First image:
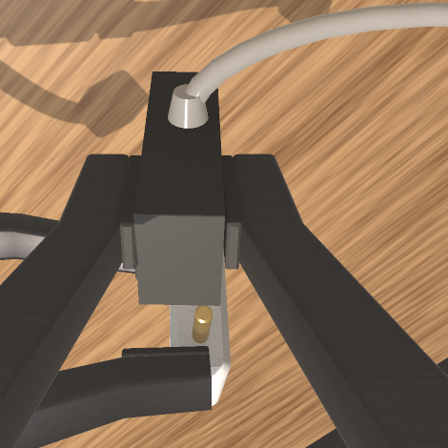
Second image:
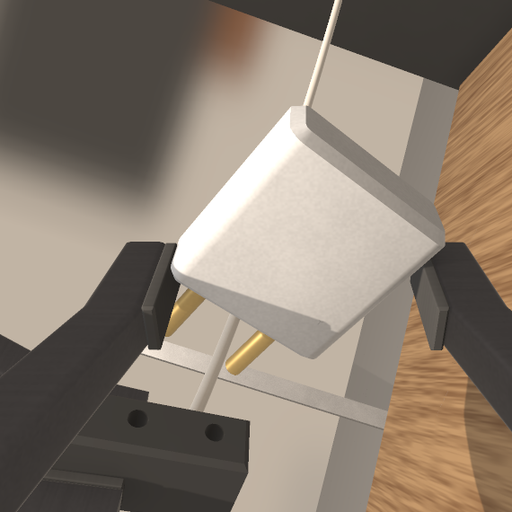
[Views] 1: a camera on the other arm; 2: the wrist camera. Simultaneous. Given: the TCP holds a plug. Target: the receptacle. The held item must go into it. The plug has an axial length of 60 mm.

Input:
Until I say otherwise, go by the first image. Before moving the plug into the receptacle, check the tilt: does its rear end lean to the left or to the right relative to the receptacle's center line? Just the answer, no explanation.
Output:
Left
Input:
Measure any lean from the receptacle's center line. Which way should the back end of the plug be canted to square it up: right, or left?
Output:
It should be canted right.
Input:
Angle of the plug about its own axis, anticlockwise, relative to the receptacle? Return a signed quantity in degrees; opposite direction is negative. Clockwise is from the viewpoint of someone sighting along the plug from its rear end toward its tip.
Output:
-3
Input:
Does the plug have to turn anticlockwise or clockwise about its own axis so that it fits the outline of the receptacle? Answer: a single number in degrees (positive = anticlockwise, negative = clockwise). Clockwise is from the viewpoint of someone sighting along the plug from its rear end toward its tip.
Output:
3
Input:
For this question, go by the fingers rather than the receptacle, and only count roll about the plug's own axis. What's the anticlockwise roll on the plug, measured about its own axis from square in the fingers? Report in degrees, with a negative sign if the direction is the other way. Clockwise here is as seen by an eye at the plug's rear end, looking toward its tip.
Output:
-1
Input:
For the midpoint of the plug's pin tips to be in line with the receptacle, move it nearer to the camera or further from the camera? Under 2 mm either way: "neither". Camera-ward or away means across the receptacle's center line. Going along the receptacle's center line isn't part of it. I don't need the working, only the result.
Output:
neither
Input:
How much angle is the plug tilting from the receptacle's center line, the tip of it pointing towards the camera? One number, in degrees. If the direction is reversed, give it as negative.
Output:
20
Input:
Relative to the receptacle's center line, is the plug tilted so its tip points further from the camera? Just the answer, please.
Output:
No
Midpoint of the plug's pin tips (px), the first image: (202, 274)
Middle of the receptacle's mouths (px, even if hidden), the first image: (187, 204)
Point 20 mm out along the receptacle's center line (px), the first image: (187, 265)
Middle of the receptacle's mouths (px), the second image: (176, 425)
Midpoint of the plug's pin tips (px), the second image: (198, 349)
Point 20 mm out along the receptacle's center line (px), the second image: (196, 369)
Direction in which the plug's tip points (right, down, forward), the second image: [-0.63, 0.67, 0.39]
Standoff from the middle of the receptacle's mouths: 22 mm
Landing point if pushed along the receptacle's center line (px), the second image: (177, 412)
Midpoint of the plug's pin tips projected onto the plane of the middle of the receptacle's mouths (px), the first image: (204, 205)
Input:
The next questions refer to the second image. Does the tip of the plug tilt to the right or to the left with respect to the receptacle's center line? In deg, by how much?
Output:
Left, 20 degrees
